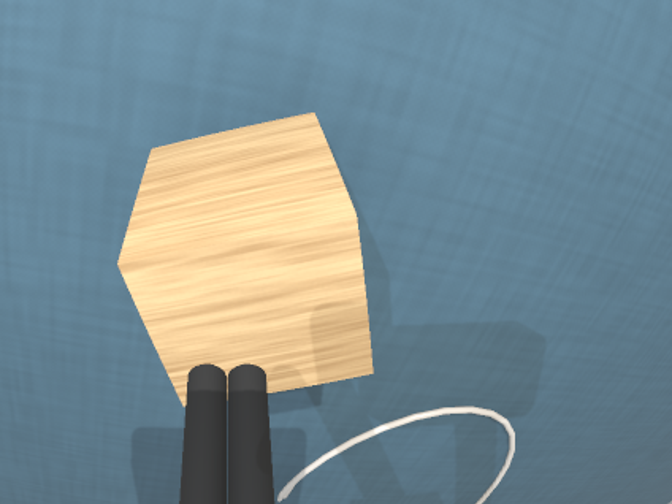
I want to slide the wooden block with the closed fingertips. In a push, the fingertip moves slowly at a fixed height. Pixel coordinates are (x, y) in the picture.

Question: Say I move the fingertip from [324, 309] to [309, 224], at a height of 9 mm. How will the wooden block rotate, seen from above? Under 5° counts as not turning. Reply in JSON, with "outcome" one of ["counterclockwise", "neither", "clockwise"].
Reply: {"outcome": "counterclockwise"}
